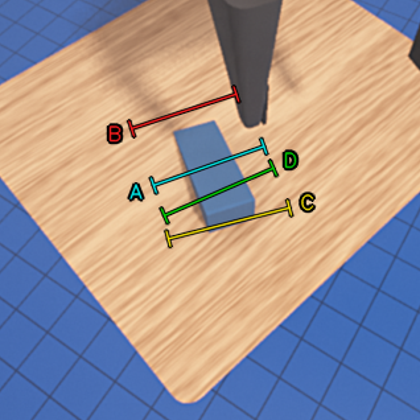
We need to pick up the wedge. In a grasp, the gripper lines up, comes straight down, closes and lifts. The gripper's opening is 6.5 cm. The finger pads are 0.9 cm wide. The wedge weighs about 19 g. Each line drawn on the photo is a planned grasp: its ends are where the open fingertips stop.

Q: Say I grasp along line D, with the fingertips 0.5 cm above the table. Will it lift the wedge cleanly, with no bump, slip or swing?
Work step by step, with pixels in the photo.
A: Open fingertips: (164, 215) and (273, 168)
Way in: clear.
The fingers overlap it by 1.2 cm from their tips.
Width at the pads: 2.6 cm
Once gripped, the pads press on it about 5° from head-on.
Weight: about 19 g
Center of mass: (216, 180), 0.6 cm horizontally from the middle of where it's gripped
The pads can hold that.
Answer: Yes.
